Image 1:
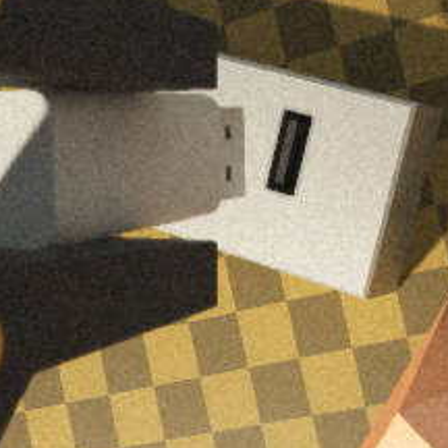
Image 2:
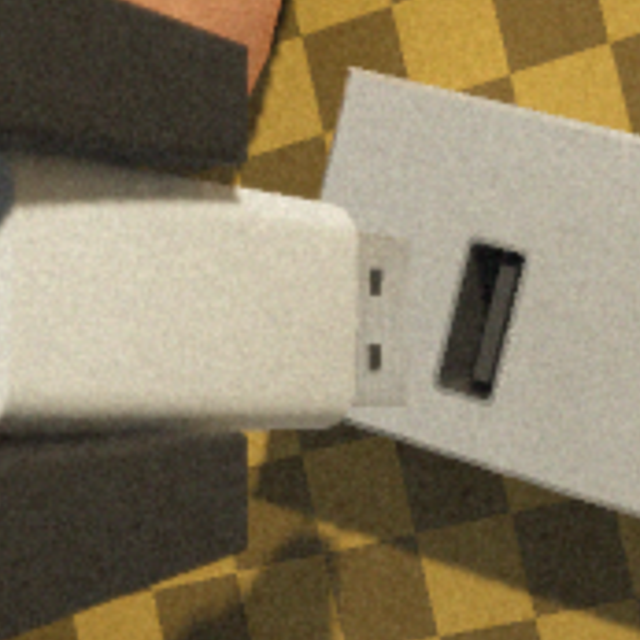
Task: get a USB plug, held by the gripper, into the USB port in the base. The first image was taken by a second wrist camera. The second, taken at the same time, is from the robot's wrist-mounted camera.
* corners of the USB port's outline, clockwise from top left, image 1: (284, 108), (313, 116), (293, 197), (265, 188)
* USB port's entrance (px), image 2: (480, 320)
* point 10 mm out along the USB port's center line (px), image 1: (260, 152)
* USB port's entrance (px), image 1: (289, 152)
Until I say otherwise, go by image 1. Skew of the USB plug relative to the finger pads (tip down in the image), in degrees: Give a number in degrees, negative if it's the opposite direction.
-3
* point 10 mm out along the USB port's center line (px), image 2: (434, 322)
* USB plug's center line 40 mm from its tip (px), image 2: (59, 296)
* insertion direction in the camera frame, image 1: [0.44, 0.00, 0.90]
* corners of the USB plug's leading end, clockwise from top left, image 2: (357, 240), (412, 239), (409, 406), (353, 404)
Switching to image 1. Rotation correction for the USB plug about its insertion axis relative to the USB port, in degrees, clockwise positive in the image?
+15
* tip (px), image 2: (383, 322)
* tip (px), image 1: (230, 151)
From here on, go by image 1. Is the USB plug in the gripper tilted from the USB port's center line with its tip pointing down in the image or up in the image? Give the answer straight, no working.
up
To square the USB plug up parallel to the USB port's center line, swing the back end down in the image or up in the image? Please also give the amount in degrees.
up, 3°
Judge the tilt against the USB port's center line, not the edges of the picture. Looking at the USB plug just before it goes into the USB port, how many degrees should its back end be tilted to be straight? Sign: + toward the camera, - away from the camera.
-3°
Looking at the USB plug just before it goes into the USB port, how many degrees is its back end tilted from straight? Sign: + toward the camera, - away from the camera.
+3°
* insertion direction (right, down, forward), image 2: [0.44, 0.00, 0.90]
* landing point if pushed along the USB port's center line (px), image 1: (289, 153)
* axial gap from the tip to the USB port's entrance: 20 mm
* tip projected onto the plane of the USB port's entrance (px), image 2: (479, 320)
